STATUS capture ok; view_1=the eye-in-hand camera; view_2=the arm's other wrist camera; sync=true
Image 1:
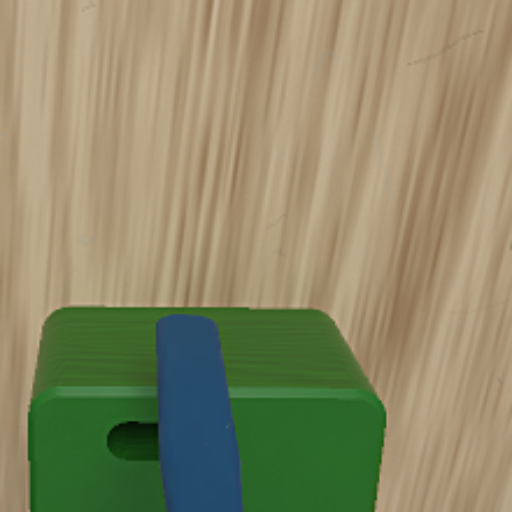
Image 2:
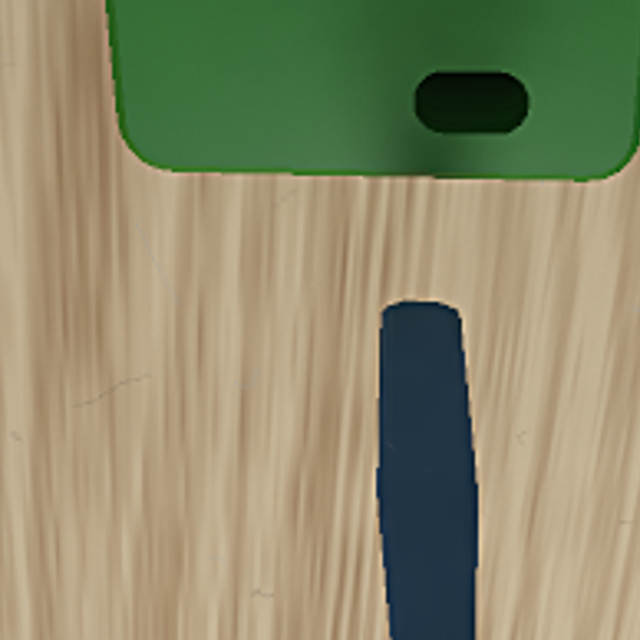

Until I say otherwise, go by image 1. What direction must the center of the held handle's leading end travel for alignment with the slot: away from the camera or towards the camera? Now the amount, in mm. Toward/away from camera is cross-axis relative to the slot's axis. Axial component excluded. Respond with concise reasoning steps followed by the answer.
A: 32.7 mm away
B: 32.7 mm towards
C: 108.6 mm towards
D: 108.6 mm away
Image 1: leading end at (186, 321), slot at (145, 441)
Image 2: leading end at (420, 309), slot at (471, 103)
Let g be the gap along the axis, d the offset away from image 1's camera, and s the offset to the right in image 1
s ≈ 13.0 mm
In image 1 it looks -26.1 mm out along the axis: 0.48 g + 0.88 d - 0.05 s = -26.1
In image 2 it looks 34.3 mm out along the axis: 0.31 g - 0.95 d + 0.08 s = 34.3
Solving: g = 7.0 mm, d = -32.7 mm
Answer: A
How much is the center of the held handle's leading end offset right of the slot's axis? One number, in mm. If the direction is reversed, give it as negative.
+13.0
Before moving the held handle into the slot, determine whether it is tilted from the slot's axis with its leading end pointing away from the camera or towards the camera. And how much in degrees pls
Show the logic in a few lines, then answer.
Leading end at (186, 321)
50 mm back along its center line: (196, 432)
If it were straight, that would be at (207, 423)
The difference has a component of 7.1 px away from the camera
At about 5.01 px/mm, that's 7.1 / 5.01 = 1.4 mm
Its back end leans asin(1.4 / 50) = 2° that way, so its leading end points towards the camera
Answer: Towards, 2°
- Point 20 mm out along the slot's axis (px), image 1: (149, 483)
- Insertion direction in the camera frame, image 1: [0.00, -0.37, 0.93]
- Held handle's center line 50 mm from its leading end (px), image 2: (426, 456)
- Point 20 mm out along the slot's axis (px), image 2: (473, 144)
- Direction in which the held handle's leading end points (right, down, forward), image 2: [-0.07, -0.45, 0.89]
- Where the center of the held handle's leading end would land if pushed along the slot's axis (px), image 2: (421, 291)
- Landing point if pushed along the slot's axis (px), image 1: (183, 310)
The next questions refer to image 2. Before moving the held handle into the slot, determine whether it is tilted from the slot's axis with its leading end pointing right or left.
Left
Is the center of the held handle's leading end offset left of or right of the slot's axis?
Left
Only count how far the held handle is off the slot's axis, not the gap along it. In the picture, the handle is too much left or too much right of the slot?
Too much left
